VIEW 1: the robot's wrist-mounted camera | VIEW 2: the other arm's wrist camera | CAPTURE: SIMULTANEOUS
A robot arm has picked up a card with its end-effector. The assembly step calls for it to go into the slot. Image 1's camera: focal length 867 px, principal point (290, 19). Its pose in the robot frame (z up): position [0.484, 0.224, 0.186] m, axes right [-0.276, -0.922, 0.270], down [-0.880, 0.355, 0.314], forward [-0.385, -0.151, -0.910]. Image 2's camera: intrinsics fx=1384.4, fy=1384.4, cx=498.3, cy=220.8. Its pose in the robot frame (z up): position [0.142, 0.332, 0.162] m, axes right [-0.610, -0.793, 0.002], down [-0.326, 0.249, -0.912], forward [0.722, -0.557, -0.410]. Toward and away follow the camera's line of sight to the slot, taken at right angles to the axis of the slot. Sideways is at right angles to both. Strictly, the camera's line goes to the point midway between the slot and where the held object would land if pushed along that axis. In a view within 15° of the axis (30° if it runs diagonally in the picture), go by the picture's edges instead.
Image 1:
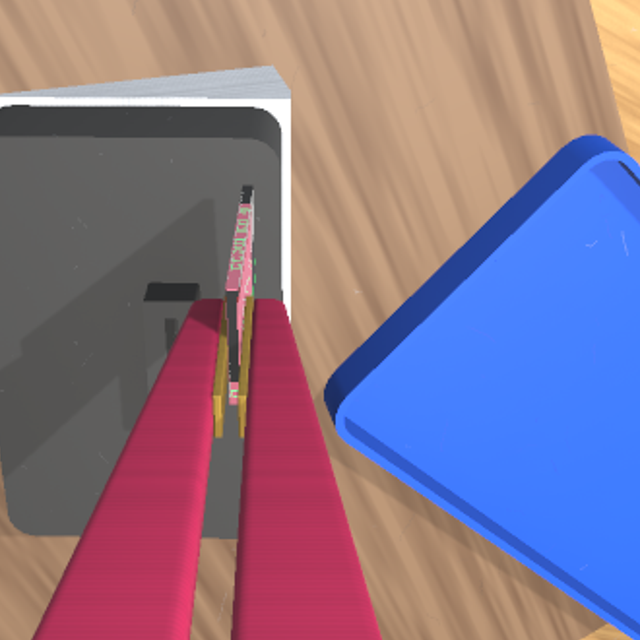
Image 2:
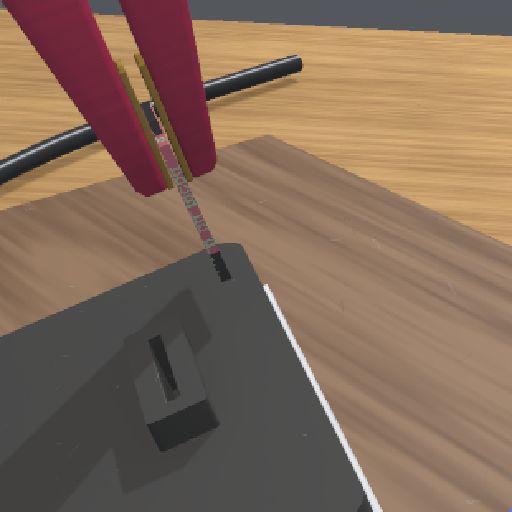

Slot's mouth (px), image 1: (172, 366)
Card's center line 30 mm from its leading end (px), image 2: (157, 131)
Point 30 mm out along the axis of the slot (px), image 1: (148, 483)
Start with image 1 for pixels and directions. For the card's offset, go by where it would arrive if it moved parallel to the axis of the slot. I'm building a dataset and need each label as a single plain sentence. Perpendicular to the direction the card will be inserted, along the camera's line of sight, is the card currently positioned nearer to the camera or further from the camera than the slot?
It is positioned nearer to the camera.
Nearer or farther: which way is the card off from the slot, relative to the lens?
Nearer
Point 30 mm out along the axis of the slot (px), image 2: (96, 230)
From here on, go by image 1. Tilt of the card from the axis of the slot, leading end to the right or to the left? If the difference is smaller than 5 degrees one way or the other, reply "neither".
neither
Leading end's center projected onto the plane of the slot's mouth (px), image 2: (216, 257)
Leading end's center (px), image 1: (249, 236)
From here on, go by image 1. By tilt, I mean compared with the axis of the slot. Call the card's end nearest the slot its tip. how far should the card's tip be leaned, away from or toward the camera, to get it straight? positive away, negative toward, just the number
+2°
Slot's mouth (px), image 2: (162, 366)
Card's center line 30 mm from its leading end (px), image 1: (234, 340)
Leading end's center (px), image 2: (215, 255)
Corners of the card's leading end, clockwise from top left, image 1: (242, 184), (253, 184), (255, 286), (244, 286)
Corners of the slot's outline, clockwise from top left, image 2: (147, 339), (159, 333), (179, 396), (166, 402)
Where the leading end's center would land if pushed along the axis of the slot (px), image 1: (249, 235)
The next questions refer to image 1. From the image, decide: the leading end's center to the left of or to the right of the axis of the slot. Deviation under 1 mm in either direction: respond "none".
Right
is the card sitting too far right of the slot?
yes
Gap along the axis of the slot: 0.5 mm
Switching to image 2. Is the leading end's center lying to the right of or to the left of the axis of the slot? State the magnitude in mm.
Right, 17.9 mm
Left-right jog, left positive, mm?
17.9 mm
